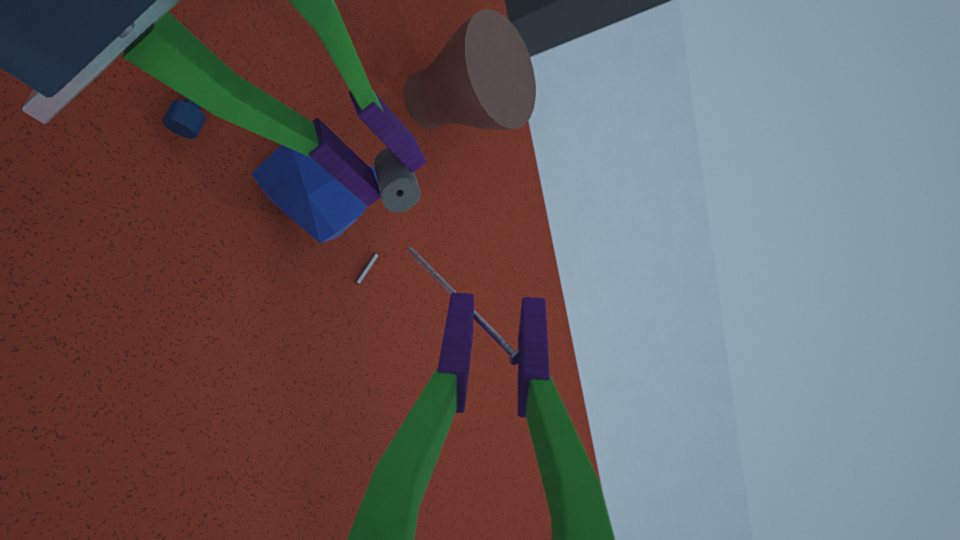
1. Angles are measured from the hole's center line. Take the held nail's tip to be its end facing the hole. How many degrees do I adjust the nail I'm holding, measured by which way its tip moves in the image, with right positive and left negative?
19°
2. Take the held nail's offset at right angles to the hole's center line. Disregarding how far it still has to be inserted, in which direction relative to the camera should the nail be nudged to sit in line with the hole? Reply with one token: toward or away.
toward
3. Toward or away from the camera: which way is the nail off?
Away from the camera
